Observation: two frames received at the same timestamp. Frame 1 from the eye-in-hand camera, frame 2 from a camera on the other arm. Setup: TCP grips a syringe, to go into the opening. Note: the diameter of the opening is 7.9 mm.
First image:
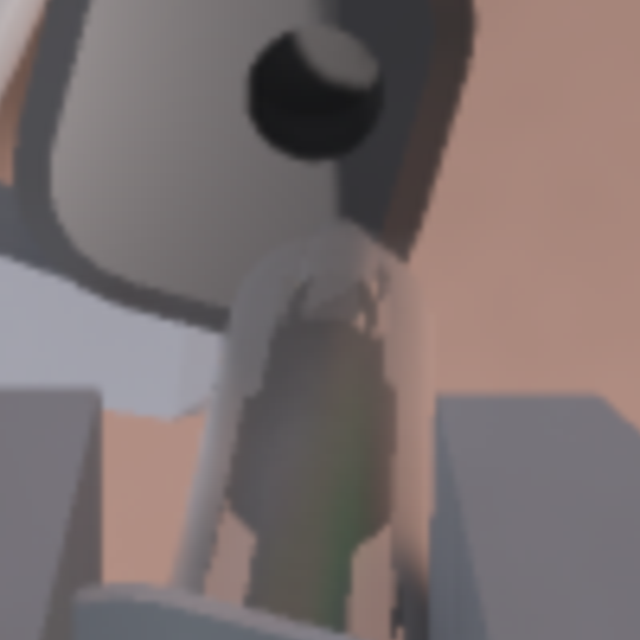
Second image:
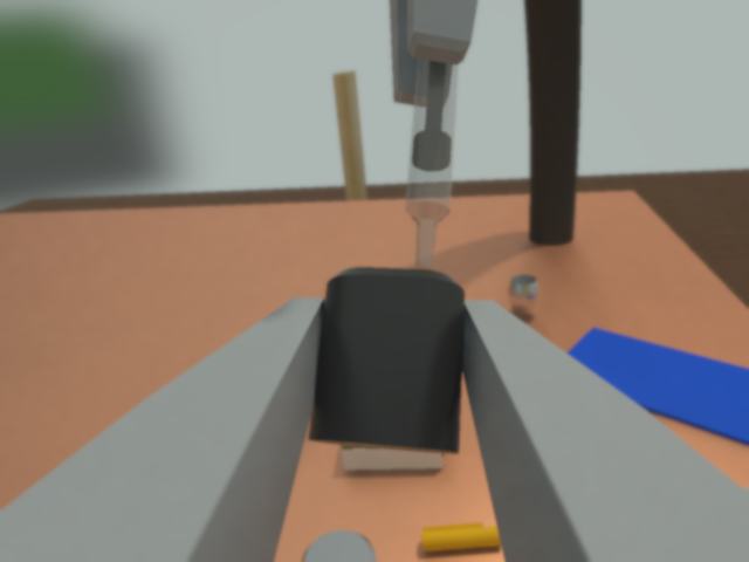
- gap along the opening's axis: 0.006 m
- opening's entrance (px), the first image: (314, 94)
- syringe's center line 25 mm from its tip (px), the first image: (322, 399)
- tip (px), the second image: (423, 269)

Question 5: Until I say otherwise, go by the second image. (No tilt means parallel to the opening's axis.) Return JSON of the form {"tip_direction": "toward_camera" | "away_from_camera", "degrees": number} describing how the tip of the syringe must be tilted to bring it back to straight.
{"tip_direction": "toward_camera", "degrees": 2}

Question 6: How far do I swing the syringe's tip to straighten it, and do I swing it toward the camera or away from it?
2°, toward the camera
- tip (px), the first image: (340, 252)
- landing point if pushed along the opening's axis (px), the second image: (421, 295)

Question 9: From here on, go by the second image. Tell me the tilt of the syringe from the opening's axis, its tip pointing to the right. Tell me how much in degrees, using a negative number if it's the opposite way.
0
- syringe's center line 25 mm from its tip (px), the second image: (430, 169)

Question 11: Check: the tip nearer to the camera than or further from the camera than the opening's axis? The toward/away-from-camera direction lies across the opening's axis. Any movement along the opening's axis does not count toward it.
further
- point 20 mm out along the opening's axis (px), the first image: (311, 183)
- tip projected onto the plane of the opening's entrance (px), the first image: (340, 222)
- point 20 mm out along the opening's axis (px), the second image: (396, 206)
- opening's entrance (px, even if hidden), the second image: (389, 289)

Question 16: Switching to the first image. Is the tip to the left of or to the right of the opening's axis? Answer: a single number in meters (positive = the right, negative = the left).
0.002

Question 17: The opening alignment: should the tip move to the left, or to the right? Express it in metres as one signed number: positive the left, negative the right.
0.002
